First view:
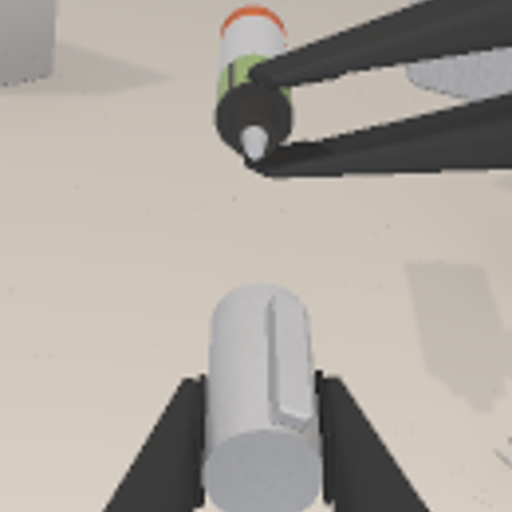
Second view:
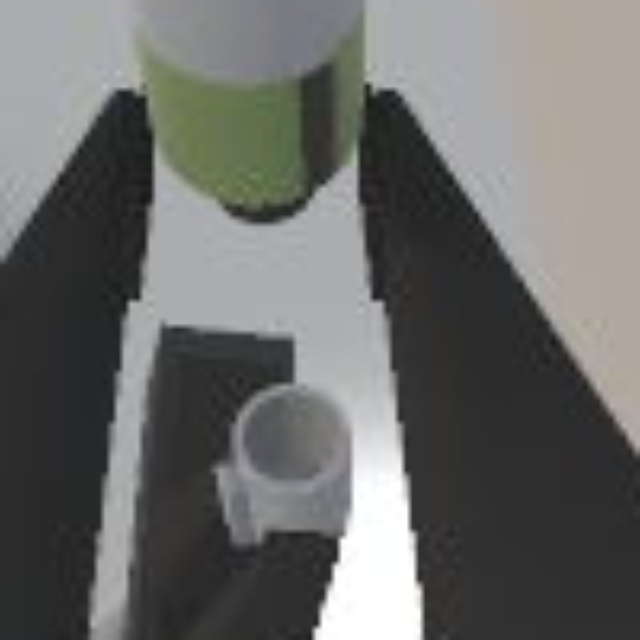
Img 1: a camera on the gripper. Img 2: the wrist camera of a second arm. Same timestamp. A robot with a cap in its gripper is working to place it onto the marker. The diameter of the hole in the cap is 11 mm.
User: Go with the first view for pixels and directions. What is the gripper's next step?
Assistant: It's lined up and straight, so guide it straight on.
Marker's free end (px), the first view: (254, 151)
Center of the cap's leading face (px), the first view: (260, 324)
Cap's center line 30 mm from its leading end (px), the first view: (262, 461)
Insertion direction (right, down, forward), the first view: [-0.02, -0.35, 0.94]
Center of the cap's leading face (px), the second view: (291, 437)
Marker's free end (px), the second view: (266, 209)
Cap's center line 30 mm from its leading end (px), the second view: (297, 507)
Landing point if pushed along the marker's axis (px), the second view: (270, 213)
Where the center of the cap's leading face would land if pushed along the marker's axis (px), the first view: (256, 153)
